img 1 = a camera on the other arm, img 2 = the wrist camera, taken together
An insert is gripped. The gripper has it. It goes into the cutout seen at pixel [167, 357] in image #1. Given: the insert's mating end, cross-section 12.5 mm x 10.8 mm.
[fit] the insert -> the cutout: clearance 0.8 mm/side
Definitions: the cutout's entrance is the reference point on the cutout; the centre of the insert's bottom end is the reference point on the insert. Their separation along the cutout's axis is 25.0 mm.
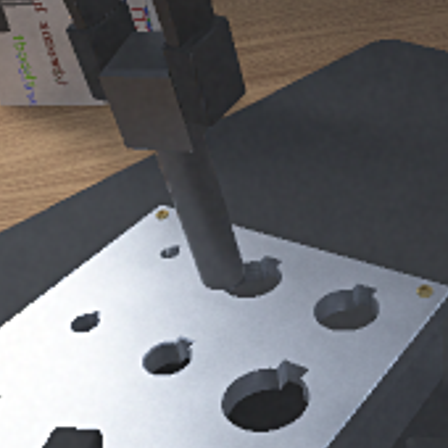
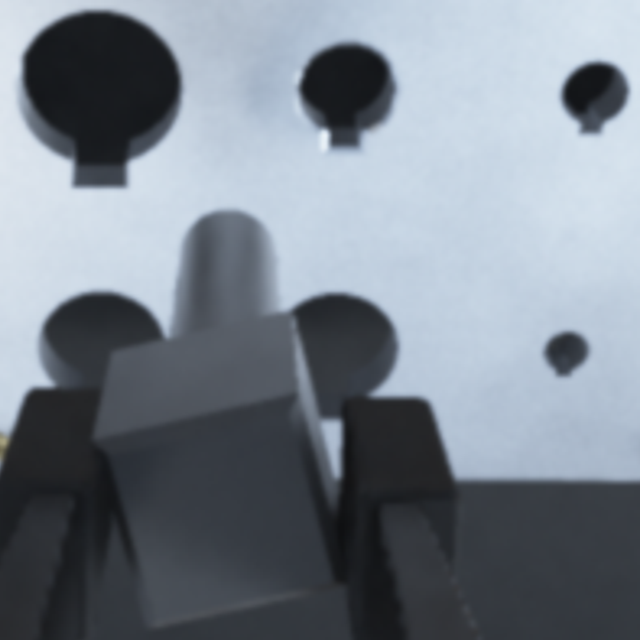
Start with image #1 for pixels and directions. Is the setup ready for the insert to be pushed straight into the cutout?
Not yet. Tilt the insert's back end 5.4° right and 8.1° away from the camera, pivoting on its tip. Turn it 15.4° clockwise, as seen from its back end. Move the insert 17.9 mm left and 4.5 mm away from the camera. Then slide it straight in.
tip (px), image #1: [222, 273]
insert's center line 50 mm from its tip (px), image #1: [164, 98]
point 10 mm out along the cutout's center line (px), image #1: [159, 327]
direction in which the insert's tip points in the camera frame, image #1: [0.23, 0.71, 0.67]
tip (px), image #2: [227, 255]
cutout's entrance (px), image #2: [347, 91]
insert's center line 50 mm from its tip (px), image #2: [223, 451]
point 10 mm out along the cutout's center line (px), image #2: [356, 121]
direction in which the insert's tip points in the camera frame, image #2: [0.04, -0.19, 0.98]
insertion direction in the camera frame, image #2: [0.00, -0.34, 0.94]
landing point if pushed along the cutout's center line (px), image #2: [221, 165]
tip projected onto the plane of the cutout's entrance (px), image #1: [238, 352]
